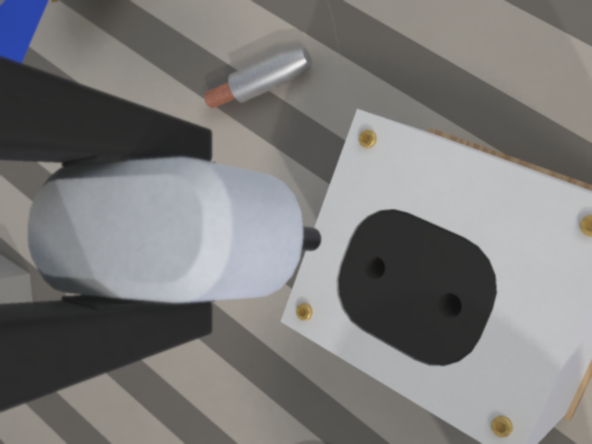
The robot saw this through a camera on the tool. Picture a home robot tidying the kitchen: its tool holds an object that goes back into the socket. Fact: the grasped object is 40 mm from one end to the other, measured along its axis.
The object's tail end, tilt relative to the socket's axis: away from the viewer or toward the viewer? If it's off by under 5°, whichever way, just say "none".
none

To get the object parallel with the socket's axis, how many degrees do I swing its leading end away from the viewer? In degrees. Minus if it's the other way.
-1

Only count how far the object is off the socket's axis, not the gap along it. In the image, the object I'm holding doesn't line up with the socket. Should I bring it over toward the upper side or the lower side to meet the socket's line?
lower

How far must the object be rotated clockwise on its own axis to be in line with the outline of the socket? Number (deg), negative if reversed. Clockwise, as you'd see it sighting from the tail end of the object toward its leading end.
22

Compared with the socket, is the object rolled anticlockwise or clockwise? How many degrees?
22° anticlockwise

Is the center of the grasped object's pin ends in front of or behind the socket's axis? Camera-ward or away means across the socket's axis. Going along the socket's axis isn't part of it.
behind

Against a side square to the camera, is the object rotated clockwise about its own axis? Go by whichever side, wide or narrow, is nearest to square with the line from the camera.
no

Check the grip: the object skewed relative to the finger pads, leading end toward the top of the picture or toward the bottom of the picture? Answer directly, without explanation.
down

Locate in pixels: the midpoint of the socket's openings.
[411, 285]

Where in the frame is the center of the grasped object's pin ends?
[269, 238]

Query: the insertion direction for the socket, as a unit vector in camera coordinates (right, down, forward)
[0.55, 0.01, 0.84]

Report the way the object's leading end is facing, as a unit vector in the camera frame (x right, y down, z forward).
[0.53, 0.06, 0.85]

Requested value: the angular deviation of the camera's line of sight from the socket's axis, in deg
24

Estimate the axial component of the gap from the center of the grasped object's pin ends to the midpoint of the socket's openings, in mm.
32.4

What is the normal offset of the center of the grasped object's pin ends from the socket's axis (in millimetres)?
18.0
